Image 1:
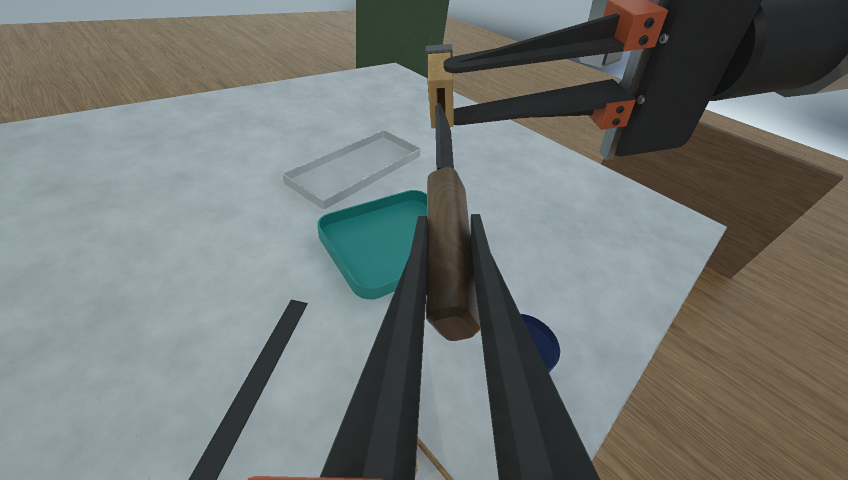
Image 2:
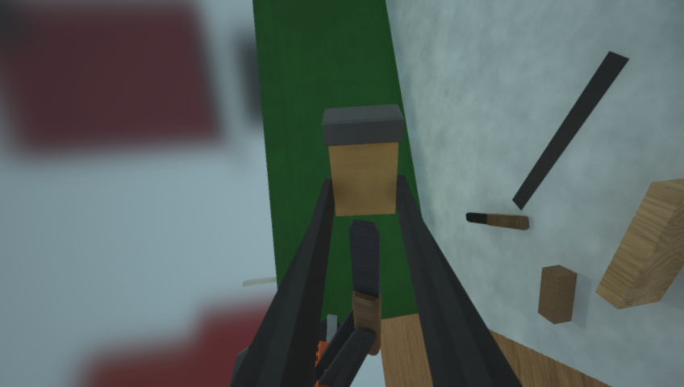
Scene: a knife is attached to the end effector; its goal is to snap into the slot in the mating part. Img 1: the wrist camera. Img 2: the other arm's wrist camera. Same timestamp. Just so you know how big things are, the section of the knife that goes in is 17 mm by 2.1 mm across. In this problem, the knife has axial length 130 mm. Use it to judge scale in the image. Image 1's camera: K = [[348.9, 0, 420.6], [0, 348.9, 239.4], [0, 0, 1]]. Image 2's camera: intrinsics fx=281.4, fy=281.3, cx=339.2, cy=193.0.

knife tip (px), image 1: (442, 111)
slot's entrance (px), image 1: (441, 105)
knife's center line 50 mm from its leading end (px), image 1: (445, 166)
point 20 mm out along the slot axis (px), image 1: (442, 123)
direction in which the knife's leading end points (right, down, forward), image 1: [0.02, -0.74, 0.67]
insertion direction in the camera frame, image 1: [0.02, -0.74, 0.67]
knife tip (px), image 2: (363, 221)
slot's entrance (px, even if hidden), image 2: (364, 206)
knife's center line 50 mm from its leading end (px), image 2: (366, 281)
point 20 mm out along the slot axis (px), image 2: (365, 235)
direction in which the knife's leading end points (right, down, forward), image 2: [-0.08, -0.81, -0.58]
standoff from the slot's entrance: 9.0 mm
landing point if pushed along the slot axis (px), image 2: (363, 207)
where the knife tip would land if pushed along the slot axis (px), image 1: (442, 104)

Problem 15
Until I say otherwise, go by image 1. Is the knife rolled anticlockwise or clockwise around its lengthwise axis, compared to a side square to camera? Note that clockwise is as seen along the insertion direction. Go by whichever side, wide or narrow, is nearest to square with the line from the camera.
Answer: anticlockwise

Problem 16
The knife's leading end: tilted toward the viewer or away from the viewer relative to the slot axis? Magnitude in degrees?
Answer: 0°

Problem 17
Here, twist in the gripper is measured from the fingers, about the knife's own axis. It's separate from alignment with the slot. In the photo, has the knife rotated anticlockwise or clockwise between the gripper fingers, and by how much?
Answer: It has rotated 21° anticlockwise between the fingers.

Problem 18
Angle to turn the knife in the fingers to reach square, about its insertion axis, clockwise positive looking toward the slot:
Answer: +21°

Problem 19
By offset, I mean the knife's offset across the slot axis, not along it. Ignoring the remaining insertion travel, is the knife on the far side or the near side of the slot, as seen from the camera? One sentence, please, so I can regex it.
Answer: It is on the near side.

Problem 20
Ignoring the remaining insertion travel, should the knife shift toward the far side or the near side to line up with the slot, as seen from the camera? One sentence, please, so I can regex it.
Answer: It should shift toward the far side.

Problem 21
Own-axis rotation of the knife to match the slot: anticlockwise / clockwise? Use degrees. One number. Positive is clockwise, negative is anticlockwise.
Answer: +21

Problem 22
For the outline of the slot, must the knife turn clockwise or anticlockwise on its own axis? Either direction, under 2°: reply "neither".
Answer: clockwise

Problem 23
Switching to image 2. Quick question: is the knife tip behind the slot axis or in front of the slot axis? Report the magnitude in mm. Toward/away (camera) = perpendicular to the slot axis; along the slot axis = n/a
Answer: in front, 0.7 mm
